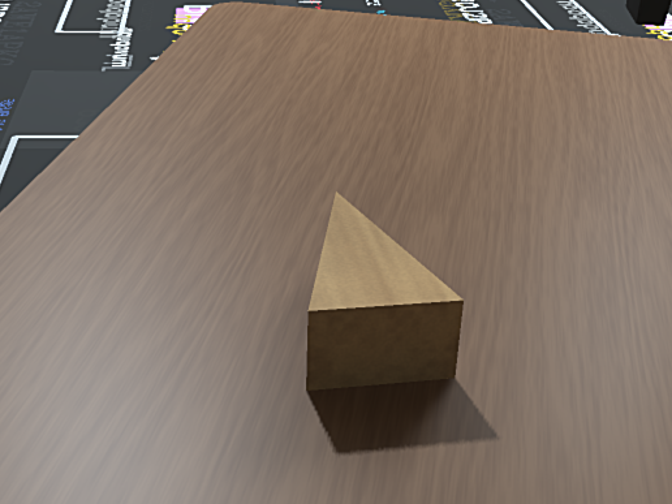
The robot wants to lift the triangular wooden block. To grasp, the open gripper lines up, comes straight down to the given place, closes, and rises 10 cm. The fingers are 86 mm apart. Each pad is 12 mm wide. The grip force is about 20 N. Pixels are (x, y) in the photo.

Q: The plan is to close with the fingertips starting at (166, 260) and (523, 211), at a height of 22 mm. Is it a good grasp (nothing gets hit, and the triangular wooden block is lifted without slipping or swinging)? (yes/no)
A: no
